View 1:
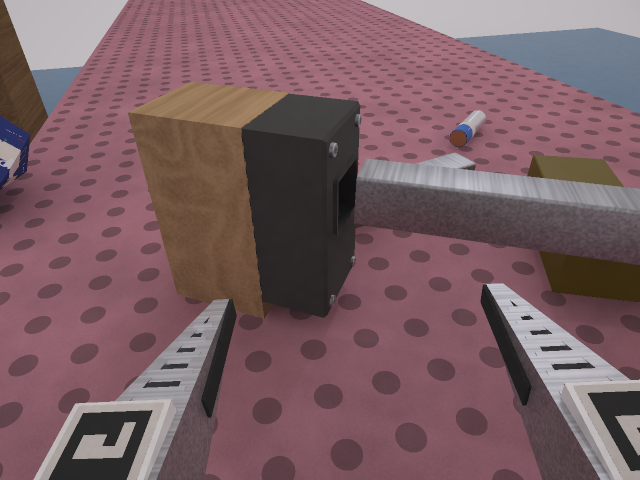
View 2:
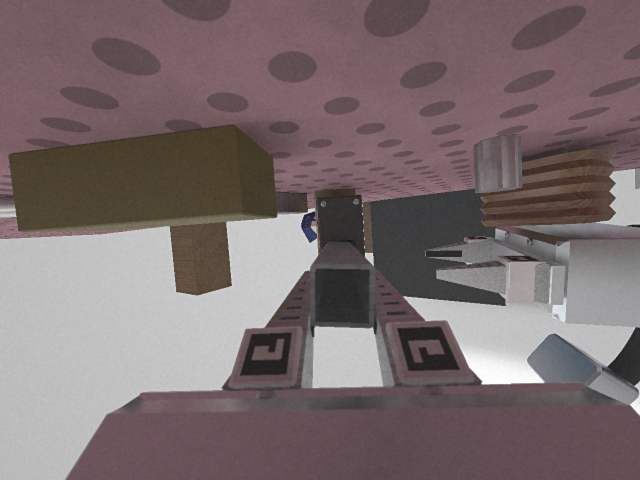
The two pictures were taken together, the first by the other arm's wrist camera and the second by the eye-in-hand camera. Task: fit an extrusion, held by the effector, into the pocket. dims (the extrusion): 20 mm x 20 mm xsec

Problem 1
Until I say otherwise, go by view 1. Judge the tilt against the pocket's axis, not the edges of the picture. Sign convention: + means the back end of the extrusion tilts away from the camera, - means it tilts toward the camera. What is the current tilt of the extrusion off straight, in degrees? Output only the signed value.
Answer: +6
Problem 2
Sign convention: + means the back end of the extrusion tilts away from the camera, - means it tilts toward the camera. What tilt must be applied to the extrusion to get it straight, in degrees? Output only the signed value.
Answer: -6
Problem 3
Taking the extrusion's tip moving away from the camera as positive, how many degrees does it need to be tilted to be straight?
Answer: 6°
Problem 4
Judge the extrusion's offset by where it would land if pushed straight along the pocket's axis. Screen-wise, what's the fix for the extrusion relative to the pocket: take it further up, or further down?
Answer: Take it further down on the screen.
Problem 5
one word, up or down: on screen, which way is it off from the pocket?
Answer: up
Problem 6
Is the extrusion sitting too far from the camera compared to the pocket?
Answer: Yes
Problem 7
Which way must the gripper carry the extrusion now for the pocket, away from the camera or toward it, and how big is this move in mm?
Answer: Toward the camera, 4.0 mm.
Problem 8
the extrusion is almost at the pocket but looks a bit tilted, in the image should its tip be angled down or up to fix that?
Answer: its tip should be angled up.
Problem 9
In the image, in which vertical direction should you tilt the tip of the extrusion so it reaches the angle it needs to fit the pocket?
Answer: Up
